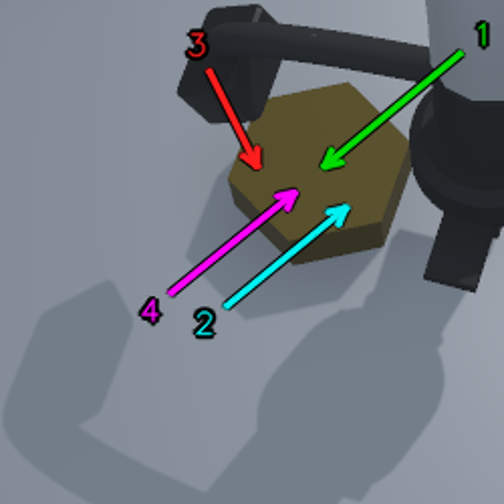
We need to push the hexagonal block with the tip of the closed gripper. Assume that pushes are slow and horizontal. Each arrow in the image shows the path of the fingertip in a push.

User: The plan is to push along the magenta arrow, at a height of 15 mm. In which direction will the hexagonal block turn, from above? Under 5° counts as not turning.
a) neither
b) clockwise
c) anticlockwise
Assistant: a
